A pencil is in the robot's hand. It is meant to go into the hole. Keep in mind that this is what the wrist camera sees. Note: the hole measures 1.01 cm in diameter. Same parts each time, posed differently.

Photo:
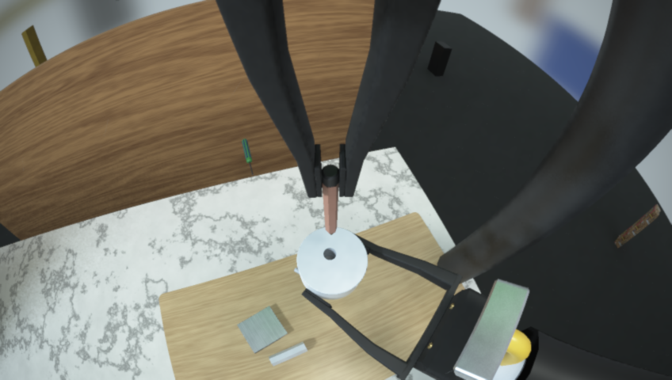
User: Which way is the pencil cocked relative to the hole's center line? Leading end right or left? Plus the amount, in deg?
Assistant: Right, 2°

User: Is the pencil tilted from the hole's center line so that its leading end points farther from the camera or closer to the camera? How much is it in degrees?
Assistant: Farther, 3°

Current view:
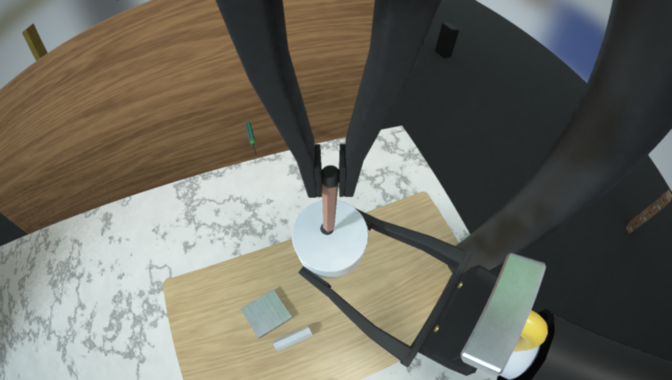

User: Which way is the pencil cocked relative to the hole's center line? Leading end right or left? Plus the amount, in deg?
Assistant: Left, 1°

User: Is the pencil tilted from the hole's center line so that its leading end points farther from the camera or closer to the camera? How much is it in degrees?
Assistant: Farther, 1°
